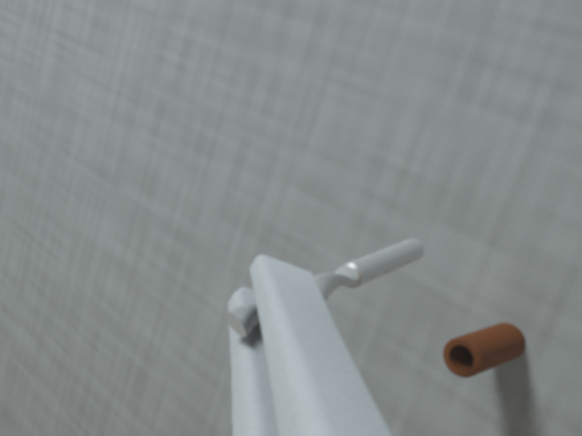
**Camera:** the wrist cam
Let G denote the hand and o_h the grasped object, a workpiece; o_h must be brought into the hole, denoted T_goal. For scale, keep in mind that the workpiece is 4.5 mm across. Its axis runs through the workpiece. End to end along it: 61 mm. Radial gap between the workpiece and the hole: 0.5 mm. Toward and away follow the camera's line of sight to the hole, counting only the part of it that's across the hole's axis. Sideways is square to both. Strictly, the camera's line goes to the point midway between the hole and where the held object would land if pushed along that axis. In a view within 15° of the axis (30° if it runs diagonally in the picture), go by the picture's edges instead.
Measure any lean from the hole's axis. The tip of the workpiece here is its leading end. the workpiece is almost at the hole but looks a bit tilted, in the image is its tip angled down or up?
its tip is angled up.
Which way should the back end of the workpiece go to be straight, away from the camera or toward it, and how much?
Away from the camera, 3 degrees.
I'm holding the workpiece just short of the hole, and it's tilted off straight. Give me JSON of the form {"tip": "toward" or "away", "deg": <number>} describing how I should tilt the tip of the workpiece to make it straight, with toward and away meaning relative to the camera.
{"tip": "toward", "deg": 3}
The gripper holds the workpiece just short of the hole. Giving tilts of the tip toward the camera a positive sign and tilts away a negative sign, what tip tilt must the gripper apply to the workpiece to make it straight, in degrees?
+3°
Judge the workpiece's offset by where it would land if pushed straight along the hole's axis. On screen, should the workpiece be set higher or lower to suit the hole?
lower
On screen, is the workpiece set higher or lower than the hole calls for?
higher
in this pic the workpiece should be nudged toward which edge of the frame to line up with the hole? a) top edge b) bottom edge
b
